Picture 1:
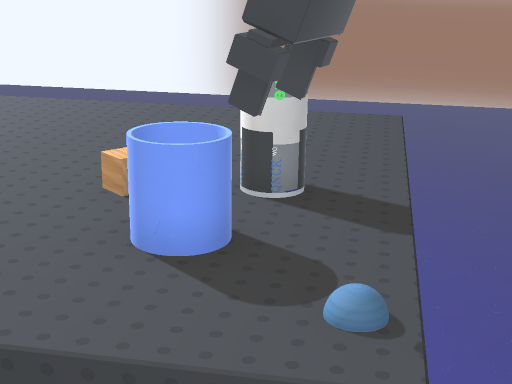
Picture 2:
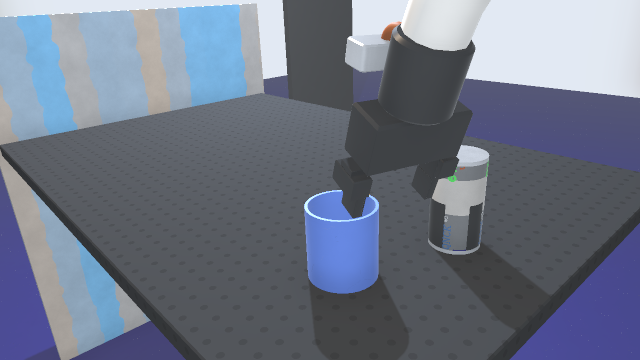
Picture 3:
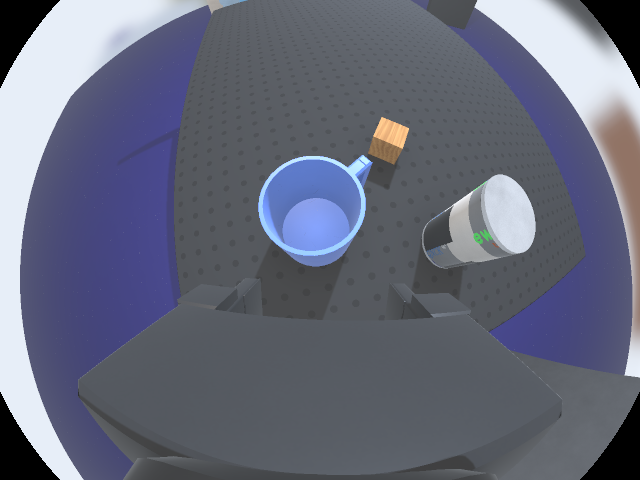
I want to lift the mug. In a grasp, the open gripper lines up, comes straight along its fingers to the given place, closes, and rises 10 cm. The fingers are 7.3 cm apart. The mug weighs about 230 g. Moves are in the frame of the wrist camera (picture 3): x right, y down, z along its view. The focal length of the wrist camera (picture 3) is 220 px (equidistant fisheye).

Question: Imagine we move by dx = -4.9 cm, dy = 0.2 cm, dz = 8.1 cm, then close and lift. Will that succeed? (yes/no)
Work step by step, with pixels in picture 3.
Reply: Open fingertips: [235, 276] and [308, 281]
Their height above the table: 4.0 cm
Way in: clear.
Between the pads: nothing. They close 0.7 cm to the side of it.
Answer: no

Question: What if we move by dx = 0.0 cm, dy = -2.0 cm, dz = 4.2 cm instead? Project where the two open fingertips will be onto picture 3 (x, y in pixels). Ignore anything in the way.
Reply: [275, 258] and [371, 261]

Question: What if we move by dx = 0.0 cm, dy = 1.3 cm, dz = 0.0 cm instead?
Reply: [262, 318] and [385, 323]
